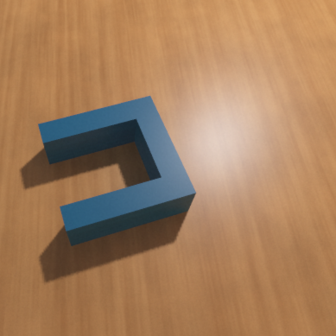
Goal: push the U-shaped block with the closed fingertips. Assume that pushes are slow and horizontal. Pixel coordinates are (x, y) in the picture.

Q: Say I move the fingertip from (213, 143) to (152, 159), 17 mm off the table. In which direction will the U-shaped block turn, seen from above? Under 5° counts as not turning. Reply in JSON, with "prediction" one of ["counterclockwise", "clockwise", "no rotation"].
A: {"prediction": "no rotation"}
